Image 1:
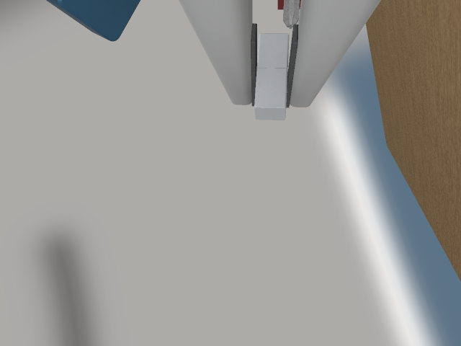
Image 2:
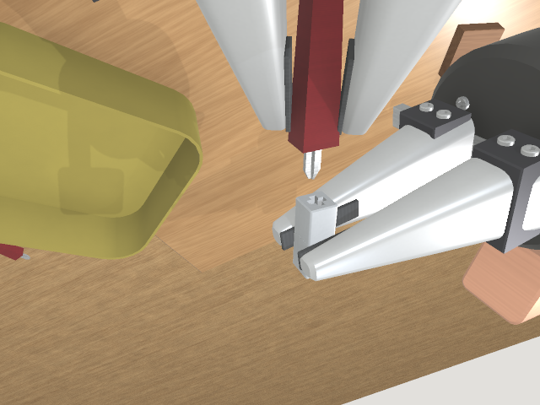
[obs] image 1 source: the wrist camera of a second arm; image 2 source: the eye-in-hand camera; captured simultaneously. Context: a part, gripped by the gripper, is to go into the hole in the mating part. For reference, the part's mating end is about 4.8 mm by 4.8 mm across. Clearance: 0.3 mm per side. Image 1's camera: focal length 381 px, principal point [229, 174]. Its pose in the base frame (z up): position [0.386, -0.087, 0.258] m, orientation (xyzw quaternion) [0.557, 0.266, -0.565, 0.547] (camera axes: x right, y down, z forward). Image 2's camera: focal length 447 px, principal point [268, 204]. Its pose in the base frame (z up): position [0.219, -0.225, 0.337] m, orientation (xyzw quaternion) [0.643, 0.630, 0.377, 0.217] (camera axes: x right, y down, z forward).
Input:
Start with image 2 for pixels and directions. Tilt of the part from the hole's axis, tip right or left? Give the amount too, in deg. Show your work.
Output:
Tip at [311, 177]
30 mm back along its center line: [317, 71]
If it were straight, that would be at [318, 71]
The difference has a component of 1.2 px left
At about 4.03 px/mm, that's 1.2 / 4.03 = 0.3 mm
Its rear end leans asin(0.3 / 30) = 1° that way, so its tip points right
=> right, 1°
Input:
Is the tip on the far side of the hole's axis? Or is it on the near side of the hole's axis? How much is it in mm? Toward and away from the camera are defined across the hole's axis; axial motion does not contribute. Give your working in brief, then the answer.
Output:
Image 2: tip at [311, 177], hole at [316, 200]
Image 1: tip at [290, 26], hole at [274, 41]
Let g be the gap along the axis, d the offset away from image 2's camera, and s the offset to the right in image 2
s ≈ -2.0 mm
In image 2 it looks 6.4 mm out along the axis: 0.86 g + 0.52 d = 6.4
In image 1 it looks 4.8 mm across the axis (right is positive): 0.83 d - 0.56 s = 4.8
Solving: g = 4.8 mm, d = 4.4 mm
=> far side, 4.4 mm
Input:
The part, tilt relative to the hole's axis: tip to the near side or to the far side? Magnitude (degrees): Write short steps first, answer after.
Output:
Tip at [311, 177]
30 mm back along its center line: [317, 71]
If it were straight, that would be at [318, 71]
The difference has a component of 0.2 px to the near side
At about 1.11 px/mm, that's 0.2 / 1.11 = 0.2 mm
Its rear end leans asin(0.2 / 30) = 0° that way
=> 0°
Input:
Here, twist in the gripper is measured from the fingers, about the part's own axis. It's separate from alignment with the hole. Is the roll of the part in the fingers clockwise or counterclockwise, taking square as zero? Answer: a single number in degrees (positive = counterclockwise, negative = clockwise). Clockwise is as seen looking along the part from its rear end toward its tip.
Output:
+31
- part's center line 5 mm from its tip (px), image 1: [291, 12]
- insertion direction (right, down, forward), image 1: [-0.08, 0.97, -0.25]
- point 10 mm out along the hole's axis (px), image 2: [319, 168]
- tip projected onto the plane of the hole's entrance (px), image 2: [310, 192]
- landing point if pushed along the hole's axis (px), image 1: [290, 40]
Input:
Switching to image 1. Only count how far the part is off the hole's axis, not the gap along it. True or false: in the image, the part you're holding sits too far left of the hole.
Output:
False
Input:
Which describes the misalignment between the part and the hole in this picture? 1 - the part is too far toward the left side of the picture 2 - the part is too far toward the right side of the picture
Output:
2
